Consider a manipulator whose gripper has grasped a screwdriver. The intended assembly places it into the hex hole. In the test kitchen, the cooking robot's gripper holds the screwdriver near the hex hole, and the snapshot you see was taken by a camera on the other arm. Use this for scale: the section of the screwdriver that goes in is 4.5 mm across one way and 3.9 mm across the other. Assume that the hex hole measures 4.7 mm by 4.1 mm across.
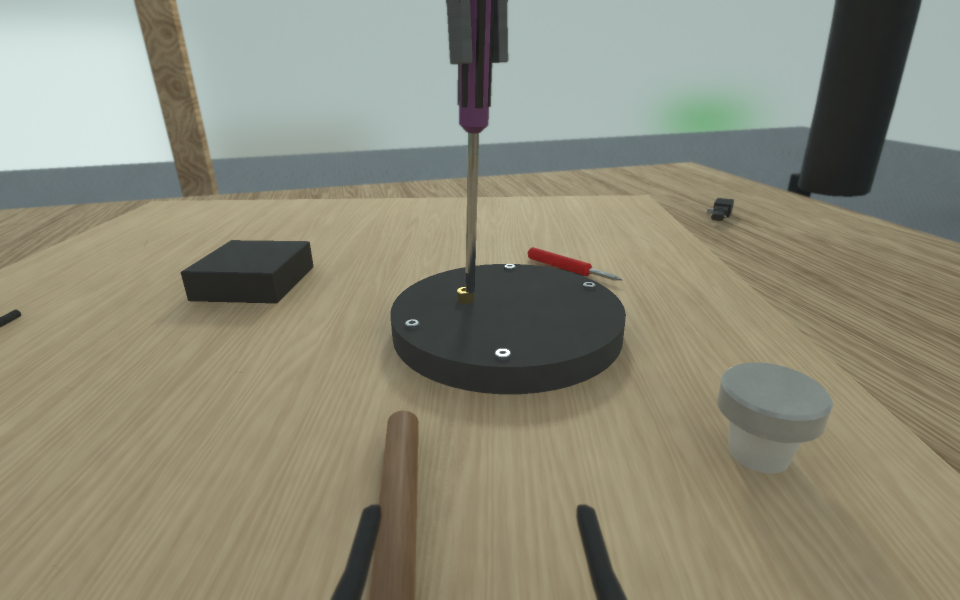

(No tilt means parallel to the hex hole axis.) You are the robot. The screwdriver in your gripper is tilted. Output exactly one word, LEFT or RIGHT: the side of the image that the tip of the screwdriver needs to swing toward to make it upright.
RIGHT
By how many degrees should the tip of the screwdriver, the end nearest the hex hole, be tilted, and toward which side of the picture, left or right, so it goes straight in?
2° to the right
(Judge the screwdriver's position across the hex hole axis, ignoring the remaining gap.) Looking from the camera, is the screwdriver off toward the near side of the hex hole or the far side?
Near side
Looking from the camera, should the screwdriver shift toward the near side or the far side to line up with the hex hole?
Far side
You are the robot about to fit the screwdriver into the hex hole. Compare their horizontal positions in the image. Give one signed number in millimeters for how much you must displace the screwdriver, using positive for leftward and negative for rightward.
+2.1 mm
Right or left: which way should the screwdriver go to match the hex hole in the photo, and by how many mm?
Left, 2.1 mm
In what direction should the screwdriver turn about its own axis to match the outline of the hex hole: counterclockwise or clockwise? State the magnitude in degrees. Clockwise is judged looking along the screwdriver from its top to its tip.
Hard to tell from this view: probably between 7° clockwise and 42° counterclockwise. I'd look again from closer, or from another side.
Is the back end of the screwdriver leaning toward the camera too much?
Yes
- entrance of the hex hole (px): (465, 289)
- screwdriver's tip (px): (470, 291)
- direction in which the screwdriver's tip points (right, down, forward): [-0.03, 0.88, 0.47]
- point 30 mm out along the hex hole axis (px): (463, 228)
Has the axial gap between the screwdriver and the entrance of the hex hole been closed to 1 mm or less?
yes
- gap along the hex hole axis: 0.3 mm
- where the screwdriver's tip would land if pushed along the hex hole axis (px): (470, 291)
